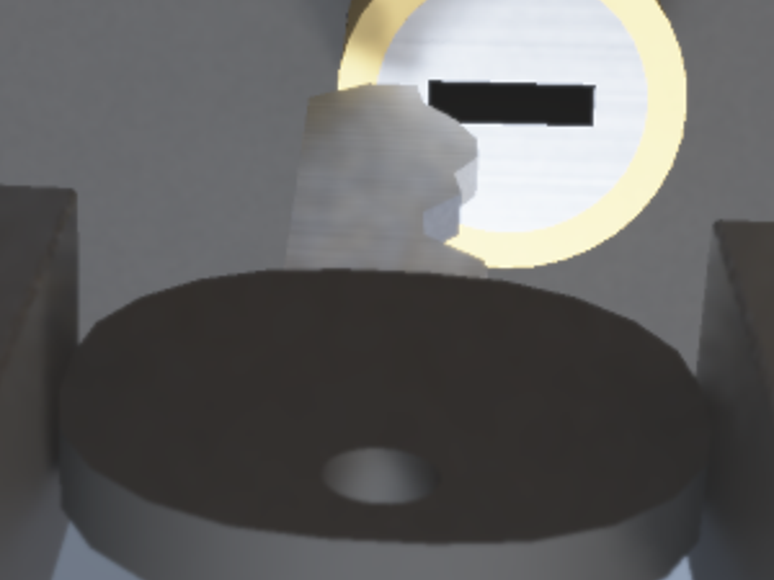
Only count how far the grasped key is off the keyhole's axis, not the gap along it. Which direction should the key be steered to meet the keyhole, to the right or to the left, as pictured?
It should be steered to the right.
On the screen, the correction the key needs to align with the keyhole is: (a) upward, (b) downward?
(b) downward
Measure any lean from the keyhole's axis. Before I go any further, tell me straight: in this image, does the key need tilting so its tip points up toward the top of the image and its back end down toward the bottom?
No
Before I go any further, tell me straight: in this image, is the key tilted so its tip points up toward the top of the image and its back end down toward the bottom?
Yes
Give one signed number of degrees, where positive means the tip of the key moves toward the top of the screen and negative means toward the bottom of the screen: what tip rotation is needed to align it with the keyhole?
-3
